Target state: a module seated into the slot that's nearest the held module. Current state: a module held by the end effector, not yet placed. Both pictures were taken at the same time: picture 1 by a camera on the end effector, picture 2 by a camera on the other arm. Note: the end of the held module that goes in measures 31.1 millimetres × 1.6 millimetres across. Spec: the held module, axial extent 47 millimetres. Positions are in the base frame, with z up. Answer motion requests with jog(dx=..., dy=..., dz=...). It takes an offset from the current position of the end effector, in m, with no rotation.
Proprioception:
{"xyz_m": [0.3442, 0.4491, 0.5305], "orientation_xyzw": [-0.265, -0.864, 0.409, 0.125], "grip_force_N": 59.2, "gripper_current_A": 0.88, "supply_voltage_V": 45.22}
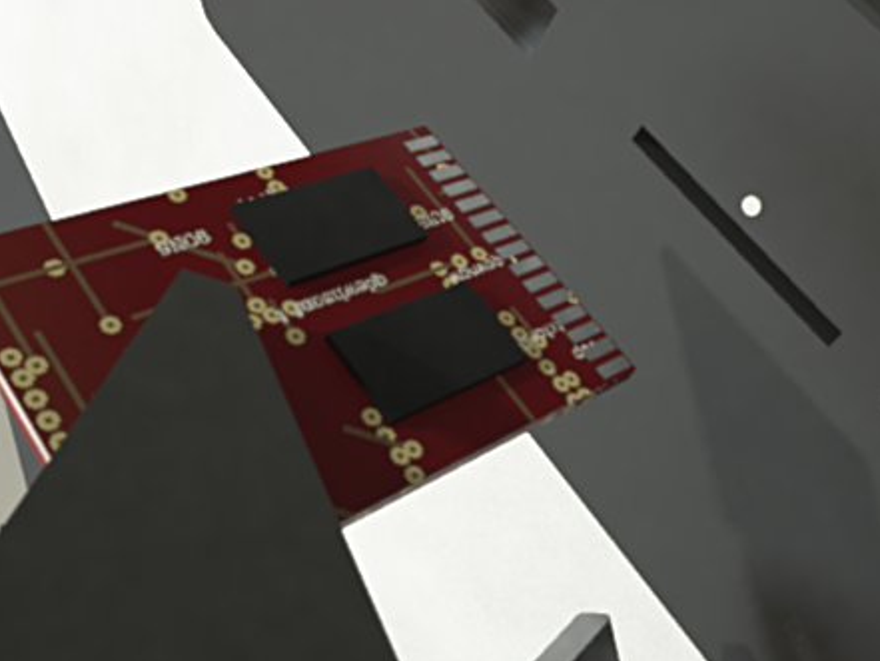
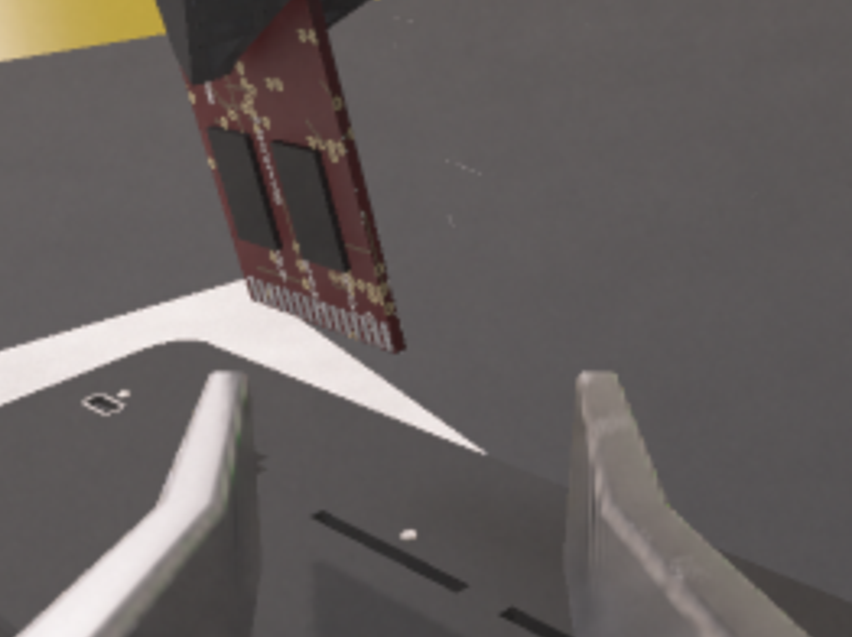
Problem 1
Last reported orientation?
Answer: [-0.265, -0.864, 0.409, 0.125]
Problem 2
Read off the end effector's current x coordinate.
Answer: 0.3442
